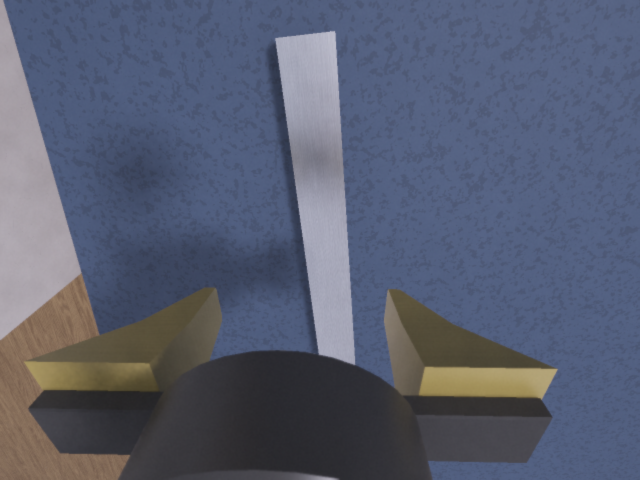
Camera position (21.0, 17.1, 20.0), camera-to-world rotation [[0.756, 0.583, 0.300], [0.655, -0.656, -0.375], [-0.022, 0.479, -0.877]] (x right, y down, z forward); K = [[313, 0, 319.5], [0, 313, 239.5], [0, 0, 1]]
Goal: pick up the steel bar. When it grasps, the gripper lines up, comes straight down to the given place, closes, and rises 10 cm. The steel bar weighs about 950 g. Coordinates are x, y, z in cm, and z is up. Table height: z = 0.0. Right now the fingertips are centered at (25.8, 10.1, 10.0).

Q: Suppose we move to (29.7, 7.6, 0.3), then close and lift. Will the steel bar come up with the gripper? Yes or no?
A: Yes

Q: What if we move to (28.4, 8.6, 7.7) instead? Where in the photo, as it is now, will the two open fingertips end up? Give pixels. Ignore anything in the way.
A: (259, 316) and (390, 317)

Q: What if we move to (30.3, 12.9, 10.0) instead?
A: (347, 321) and (510, 322)

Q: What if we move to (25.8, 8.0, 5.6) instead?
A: (223, 273) and (345, 274)
